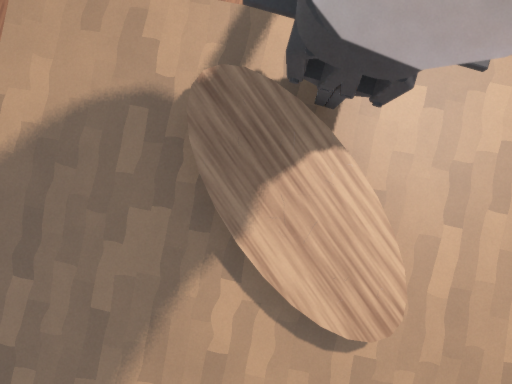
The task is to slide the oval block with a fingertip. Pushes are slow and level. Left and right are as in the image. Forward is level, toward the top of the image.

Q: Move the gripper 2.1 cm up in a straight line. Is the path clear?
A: Yes
